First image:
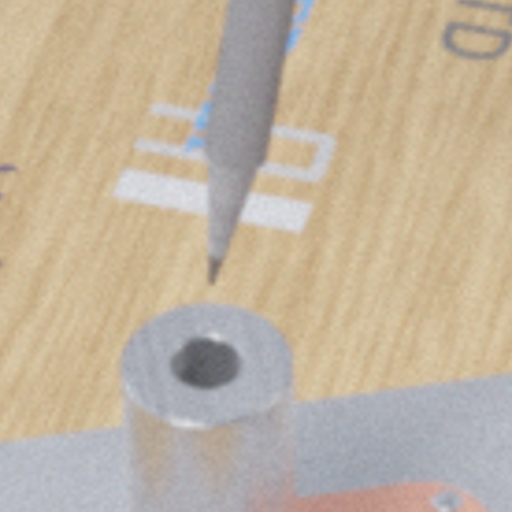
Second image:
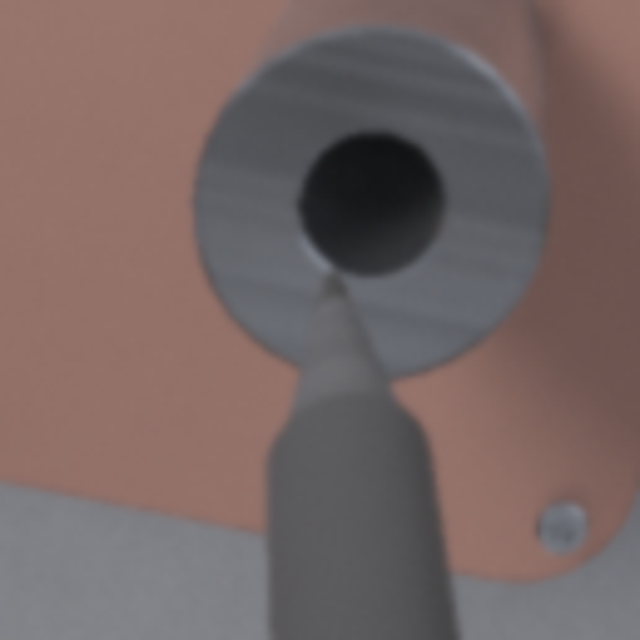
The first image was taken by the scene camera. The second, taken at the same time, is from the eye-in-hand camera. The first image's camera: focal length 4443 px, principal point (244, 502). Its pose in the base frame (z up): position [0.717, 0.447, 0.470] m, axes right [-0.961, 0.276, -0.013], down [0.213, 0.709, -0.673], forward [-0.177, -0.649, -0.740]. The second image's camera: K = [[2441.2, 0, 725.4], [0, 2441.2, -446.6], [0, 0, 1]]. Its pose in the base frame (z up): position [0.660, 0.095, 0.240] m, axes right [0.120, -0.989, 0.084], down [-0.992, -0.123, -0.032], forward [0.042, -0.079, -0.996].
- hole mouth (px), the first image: (206, 362)
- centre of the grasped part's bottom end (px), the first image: (211, 284)
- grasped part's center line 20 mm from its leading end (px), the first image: (238, 135)
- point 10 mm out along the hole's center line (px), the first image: (205, 301)
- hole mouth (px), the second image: (371, 205)
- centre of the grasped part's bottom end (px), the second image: (331, 275)
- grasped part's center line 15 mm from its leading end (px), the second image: (346, 436)
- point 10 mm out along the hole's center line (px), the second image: (360, 249)
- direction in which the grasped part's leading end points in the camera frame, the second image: [-0.20, -0.20, 0.96]
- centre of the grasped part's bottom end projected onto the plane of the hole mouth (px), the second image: (350, 211)
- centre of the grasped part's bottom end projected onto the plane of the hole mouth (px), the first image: (213, 368)
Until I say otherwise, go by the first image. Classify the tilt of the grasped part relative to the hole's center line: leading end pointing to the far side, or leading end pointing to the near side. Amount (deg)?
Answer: 11 deg to the near side
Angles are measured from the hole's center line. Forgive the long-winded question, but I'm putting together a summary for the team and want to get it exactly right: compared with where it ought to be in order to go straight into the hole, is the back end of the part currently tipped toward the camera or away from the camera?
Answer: Away
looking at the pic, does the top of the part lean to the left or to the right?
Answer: right
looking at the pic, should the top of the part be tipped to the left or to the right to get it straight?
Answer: left
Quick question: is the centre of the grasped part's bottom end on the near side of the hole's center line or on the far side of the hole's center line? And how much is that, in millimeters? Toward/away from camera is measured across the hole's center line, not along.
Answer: 1.0 mm to the near side
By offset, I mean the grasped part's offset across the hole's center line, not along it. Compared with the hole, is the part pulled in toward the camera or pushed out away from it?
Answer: Pulled in
